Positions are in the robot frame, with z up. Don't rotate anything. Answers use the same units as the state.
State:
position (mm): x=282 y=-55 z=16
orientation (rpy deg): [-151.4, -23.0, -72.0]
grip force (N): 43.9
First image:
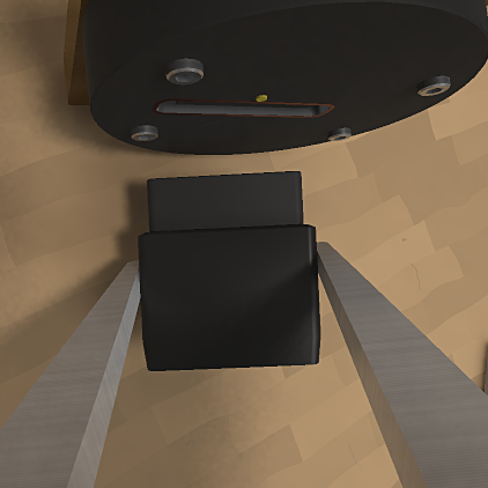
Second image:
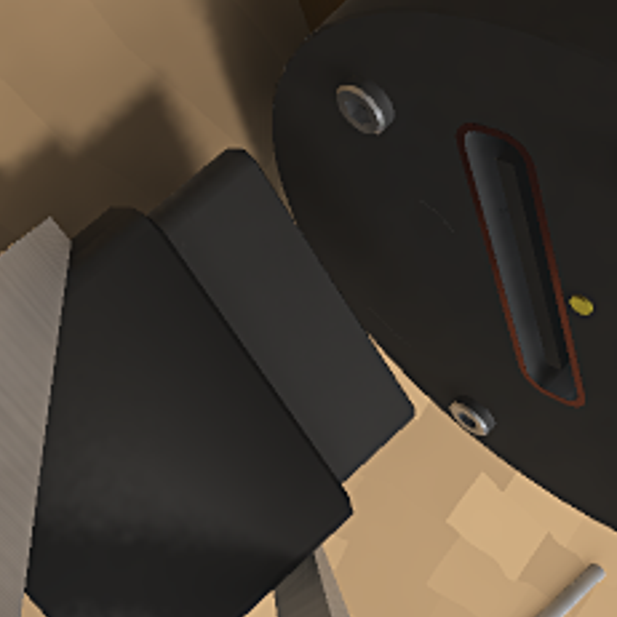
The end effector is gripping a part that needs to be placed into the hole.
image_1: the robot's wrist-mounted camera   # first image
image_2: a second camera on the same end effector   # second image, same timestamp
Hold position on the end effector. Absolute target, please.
x=282 y=-55 z=16
